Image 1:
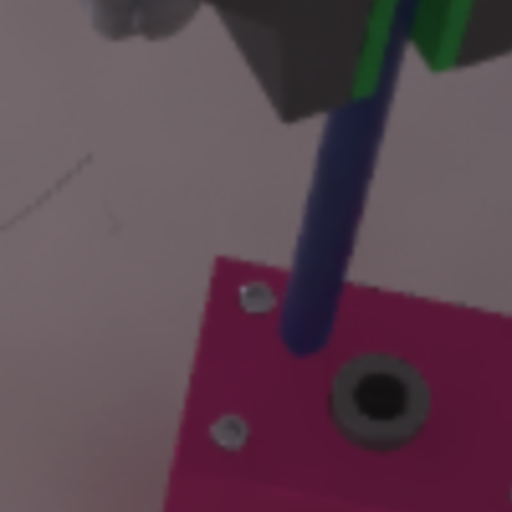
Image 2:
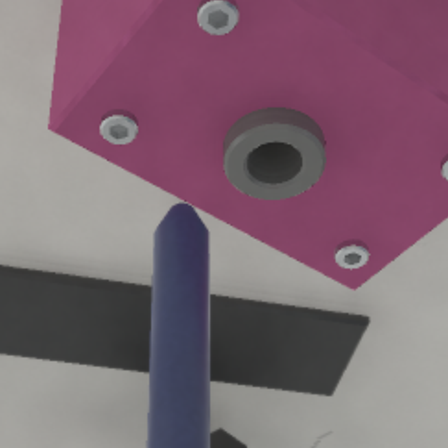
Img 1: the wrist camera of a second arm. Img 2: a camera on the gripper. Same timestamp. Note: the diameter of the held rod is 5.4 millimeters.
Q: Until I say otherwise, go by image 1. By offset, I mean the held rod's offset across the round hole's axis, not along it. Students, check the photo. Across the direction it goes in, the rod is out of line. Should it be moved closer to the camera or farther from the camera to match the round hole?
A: Farther
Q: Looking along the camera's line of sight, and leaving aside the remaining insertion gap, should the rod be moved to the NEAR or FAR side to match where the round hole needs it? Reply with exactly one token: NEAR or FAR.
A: FAR
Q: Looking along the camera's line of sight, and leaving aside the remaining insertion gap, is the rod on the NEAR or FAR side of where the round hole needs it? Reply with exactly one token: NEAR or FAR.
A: NEAR
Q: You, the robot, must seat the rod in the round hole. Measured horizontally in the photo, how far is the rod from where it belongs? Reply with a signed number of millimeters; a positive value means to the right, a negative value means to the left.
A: -9.6 mm
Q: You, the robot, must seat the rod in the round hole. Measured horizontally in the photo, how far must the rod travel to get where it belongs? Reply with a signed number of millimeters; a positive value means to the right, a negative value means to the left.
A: +9.6 mm
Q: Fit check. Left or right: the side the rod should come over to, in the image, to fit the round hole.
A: Right
